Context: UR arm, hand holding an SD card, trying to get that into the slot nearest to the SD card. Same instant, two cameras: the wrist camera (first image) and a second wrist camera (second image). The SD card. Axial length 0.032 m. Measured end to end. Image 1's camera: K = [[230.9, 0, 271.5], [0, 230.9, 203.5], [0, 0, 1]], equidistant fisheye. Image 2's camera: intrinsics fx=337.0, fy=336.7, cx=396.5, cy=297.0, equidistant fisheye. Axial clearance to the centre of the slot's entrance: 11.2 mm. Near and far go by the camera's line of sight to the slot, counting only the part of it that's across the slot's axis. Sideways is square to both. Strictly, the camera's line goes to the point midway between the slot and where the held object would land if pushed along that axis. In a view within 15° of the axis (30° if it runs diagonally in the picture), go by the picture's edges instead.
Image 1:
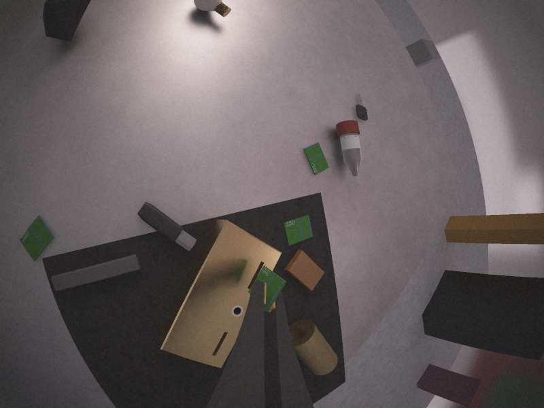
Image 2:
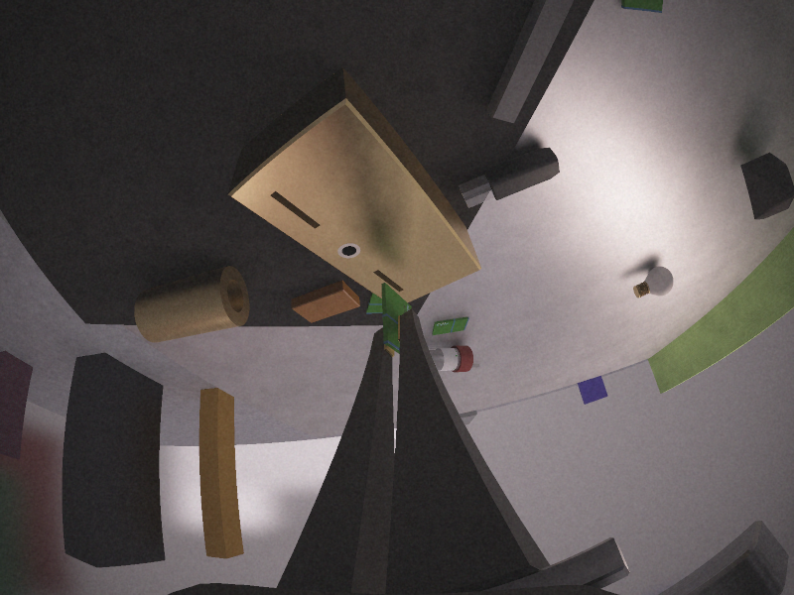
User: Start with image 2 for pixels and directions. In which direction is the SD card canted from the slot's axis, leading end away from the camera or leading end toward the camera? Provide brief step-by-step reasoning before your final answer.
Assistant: If it were straight, the SD card would be seen about 59° from end-on
It's seen about 53° from end-on
Its back end leans 59 - 53 = 6° toward the camera, so its leading end points away from the camera
Answer: away

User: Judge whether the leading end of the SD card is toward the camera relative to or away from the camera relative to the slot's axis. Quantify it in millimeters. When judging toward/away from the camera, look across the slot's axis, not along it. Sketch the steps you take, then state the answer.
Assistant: Image 2: leading end at (397, 295), slot at (389, 281)
Image 1: leading end at (256, 279), slot at (255, 275)
Let g be the gap along the axis, d the offset away from image 2's camera, and s the offset to the right in image 2
s ≈ 2.5 mm
In image 2 it looks 7.4 mm out along the axis: 0.83 g + 0.56 d = 7.4
In image 1 it looks 2.0 mm across the axis (down is positive): -0.91 d - 0.41 s = 2.0
Solving: g = 11.2 mm, d = -3.3 mm
Answer: 3.3 mm toward

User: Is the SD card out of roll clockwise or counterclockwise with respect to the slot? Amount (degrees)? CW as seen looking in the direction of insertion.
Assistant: 0 deg

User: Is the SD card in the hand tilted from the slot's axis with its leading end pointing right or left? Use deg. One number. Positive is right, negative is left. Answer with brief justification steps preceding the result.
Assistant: Leading end at (397, 295)
10 mm back along its center line: (398, 312)
If it were straight, that would be at (400, 313)
The difference has a component of 1.9 px left
At about 2.12 px/mm, that's 1.9 / 2.12 = 0.9 mm
Its back end leans asin(0.9 / 10) = 5° that way, so its leading end points right
Answer: 5
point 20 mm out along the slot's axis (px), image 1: (267, 281)
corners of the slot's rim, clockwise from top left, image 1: (261, 261), (264, 262), (250, 289), (247, 288)
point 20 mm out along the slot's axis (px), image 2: (395, 315)
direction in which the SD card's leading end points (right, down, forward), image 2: [-0.06, -0.80, 0.60]
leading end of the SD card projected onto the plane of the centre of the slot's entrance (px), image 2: (393, 276)
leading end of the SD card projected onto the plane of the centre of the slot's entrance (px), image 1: (251, 275)

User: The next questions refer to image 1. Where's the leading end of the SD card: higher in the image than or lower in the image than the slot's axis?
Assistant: lower

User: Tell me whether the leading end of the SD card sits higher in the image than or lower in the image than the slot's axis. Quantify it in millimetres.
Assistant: 2.1 mm lower
